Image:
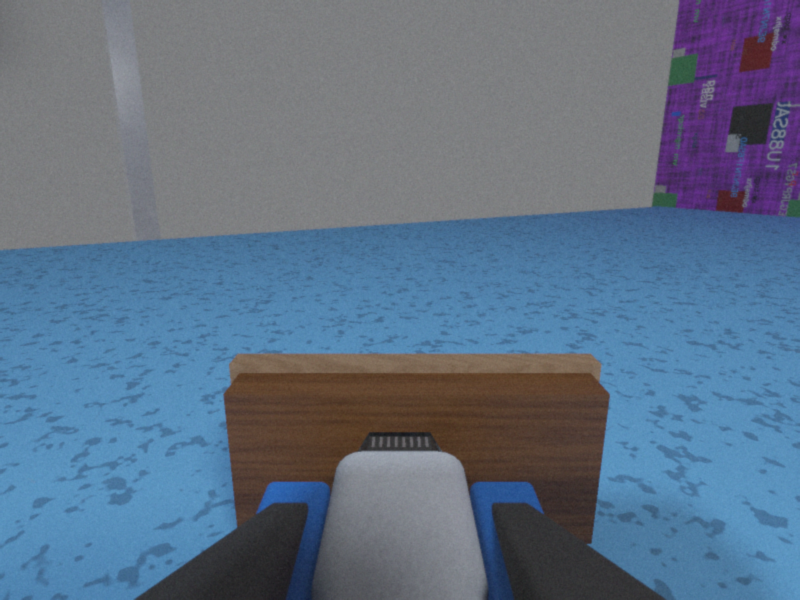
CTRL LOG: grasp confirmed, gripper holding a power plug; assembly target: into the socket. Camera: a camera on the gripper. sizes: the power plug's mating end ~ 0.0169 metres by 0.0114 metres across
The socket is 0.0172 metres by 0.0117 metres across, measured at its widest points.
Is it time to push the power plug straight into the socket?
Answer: Yes. It's lined up and straight, so push it straight in.
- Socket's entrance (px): (399, 457)
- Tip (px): (400, 461)
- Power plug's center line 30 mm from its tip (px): (399, 586)
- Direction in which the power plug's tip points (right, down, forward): [0.00, -0.27, 0.96]
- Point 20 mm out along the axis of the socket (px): (399, 529)
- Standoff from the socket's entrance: 1 mm
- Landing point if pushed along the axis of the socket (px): (400, 457)
